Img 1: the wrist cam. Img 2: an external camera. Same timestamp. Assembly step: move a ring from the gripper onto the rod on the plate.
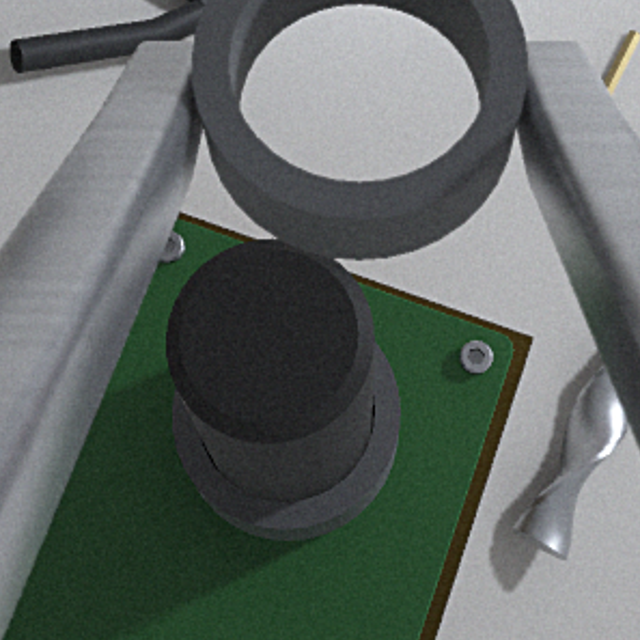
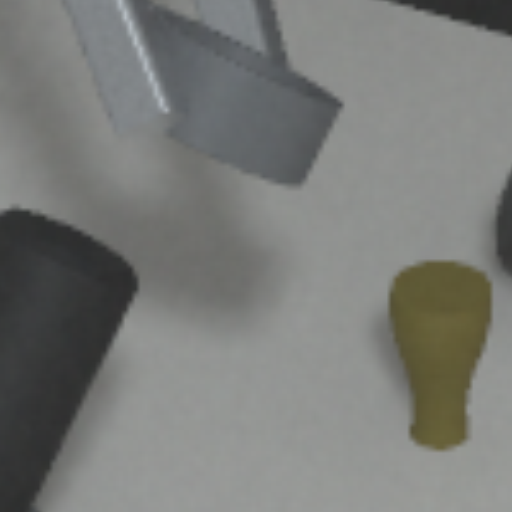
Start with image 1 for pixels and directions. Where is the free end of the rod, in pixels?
(269, 334)
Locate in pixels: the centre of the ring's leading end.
(359, 111)
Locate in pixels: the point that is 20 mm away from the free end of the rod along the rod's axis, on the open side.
(258, 287)
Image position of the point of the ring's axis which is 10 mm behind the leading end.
(359, 74)
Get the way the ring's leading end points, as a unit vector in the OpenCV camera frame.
[0.00, 0.40, 0.92]
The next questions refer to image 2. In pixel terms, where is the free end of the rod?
(72, 240)
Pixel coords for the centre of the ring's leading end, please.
(200, 135)
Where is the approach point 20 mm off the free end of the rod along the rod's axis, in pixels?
(126, 128)
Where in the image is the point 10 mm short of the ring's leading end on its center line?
(229, 76)
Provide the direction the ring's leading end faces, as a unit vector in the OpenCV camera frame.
[-0.45, 0.86, 0.24]
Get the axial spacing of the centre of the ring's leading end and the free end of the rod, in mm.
26.6
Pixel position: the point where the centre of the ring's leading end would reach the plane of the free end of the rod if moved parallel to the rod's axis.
(125, 289)
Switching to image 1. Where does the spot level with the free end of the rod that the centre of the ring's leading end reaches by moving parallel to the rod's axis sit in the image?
(359, 193)
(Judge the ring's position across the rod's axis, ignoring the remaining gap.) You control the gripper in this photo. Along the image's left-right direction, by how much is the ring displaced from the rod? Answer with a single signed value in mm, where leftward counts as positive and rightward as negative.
-12.9 mm
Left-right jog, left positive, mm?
12.9 mm
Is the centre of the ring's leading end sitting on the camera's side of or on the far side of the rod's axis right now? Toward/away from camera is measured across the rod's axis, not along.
Far side
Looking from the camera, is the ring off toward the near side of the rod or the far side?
Far side
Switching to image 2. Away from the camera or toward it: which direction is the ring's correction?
Away from the camera.
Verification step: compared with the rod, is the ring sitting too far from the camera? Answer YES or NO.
NO
